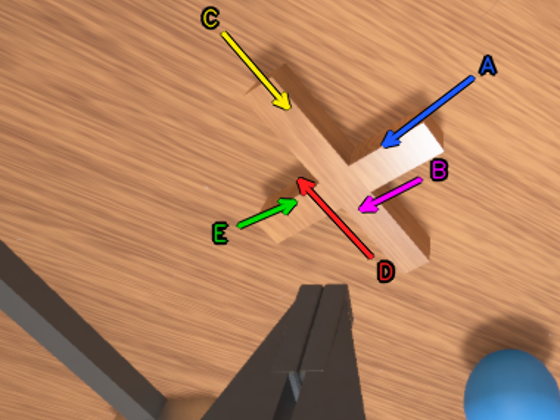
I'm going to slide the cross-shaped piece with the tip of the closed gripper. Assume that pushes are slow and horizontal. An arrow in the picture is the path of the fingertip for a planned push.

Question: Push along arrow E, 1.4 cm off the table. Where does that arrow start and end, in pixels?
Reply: From [239, 225] to [293, 202]

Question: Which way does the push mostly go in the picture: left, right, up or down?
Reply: right

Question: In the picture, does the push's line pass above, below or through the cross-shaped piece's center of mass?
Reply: Through it

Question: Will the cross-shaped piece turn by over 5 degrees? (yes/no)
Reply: no
